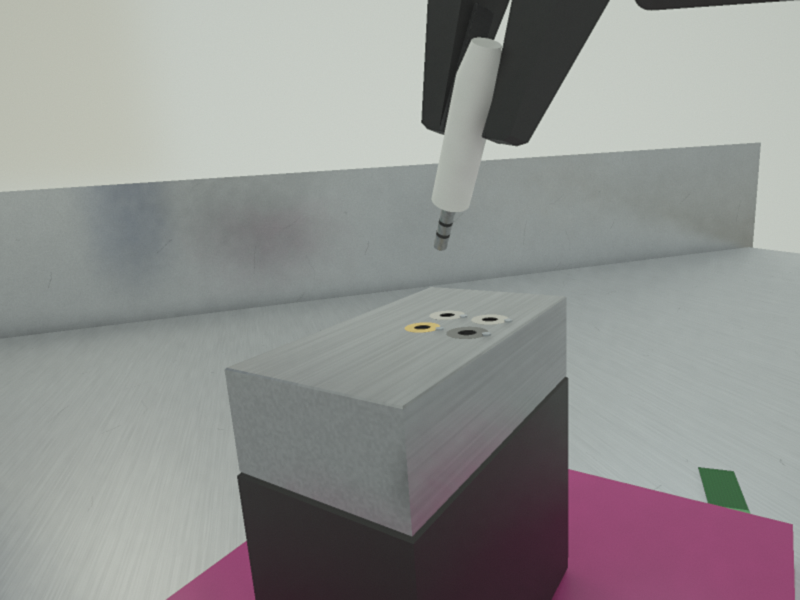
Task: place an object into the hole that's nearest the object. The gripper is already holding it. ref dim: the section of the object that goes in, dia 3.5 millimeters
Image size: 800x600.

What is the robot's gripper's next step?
Swing the object's rear end 13° to the left and 29° further from the camera, pivoting on its tip. Shift the object 1.0 mm to the right and 0.6 mm nearer to the camera. Then slide it straight in.
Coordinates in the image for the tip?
[439, 248]
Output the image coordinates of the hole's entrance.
[447, 315]
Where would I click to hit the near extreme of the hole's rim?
[447, 317]
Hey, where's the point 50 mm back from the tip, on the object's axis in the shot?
[486, 43]
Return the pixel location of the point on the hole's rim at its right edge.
[454, 314]
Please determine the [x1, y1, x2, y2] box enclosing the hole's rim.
[439, 313, 454, 317]
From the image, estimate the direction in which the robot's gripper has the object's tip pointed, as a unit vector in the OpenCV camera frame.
[-0.13, 0.73, 0.67]
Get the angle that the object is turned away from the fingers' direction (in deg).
30°
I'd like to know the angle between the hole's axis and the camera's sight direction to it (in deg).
75°
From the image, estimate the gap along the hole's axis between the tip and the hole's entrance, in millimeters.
17.7 mm
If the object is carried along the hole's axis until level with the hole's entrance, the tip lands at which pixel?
[443, 314]
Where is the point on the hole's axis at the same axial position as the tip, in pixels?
[443, 248]
